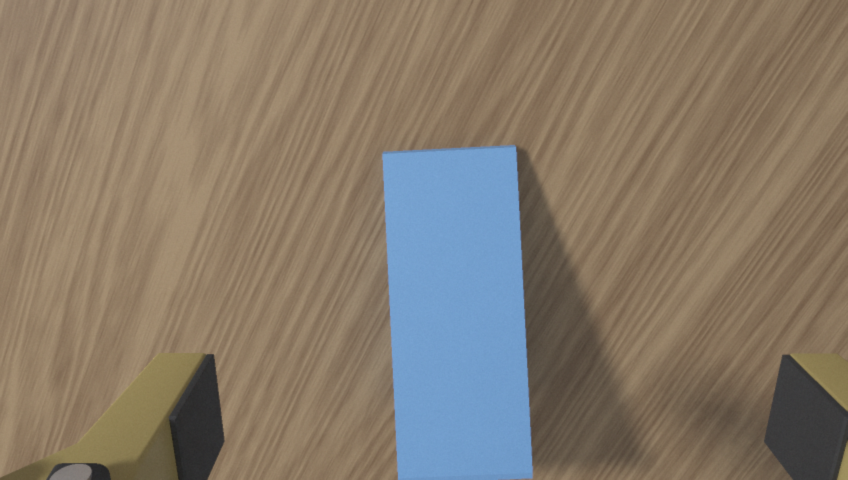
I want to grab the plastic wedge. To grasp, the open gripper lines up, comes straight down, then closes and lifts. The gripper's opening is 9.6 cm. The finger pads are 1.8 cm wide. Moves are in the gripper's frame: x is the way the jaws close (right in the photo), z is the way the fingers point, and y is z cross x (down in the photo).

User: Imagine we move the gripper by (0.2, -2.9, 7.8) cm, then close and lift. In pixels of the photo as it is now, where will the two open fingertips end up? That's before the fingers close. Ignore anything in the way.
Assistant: (300, 140) and (656, 140)

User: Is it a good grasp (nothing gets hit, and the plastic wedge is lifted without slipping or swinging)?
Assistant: No
